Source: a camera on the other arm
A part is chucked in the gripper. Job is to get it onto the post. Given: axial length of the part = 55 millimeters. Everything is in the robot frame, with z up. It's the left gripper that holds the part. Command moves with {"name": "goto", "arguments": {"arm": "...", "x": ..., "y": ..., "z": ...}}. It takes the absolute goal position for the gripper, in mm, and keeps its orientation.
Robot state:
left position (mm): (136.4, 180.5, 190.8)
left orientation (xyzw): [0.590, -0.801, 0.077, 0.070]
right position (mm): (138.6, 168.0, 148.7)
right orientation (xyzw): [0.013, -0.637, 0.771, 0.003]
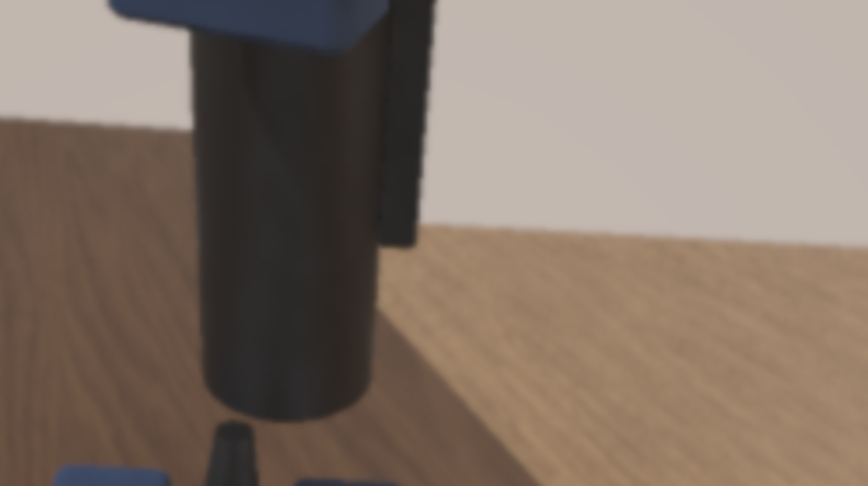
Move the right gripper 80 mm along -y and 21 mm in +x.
{"name": "goto", "arguments": {"arm": "right", "x": 159.6, "y": 88.0, "z": 148.7}}
